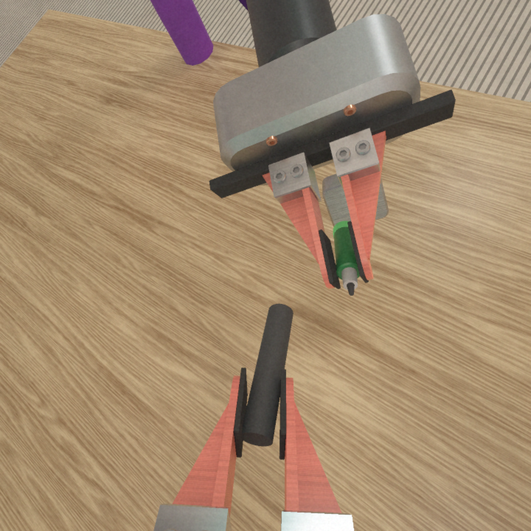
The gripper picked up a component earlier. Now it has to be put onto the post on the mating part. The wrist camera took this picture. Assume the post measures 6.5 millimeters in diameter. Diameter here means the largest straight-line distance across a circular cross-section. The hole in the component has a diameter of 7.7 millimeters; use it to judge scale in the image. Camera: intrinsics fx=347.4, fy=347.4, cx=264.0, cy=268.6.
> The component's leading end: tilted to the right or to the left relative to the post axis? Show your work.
Leading end at [281, 311]
50 mm back along its center line: [258, 428]
If it were straight, that would be at [269, 425]
The difference has a component of 12.5 px to the left
At about 3.05 px/mm, that's 12.5 / 3.05 = 4.1 mm
Its rear end leans asin(4.1 / 50) = 5° that way, so its leading end points to the right
Final answer: right
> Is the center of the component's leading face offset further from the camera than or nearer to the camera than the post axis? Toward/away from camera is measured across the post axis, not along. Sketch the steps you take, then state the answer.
Leading end at [281, 311], post at [351, 294]
Gap along the axis ≈ 0.7 mm
Pushed straight on, it lands at [281, 310]
Its miss has a component of 16.9 px further from the camera
Scale that way ≈ 1.69 px/mm
Offset = 16.9 / 1.69 = 10.0 mm
Final answer: further
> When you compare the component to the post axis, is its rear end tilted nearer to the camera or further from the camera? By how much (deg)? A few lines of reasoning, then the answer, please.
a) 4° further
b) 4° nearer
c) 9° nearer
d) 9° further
If it were straight, the component would be seen about 47° from end-on
It's seen about 51° from end-on
Its rear end leans 51 - 47 = 4° further from the camera, so its leading end points nearer to the camera
Final answer: a
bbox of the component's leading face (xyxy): [268, 303, 293, 319]
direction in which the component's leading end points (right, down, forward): [0.18, -0.69, 0.70]
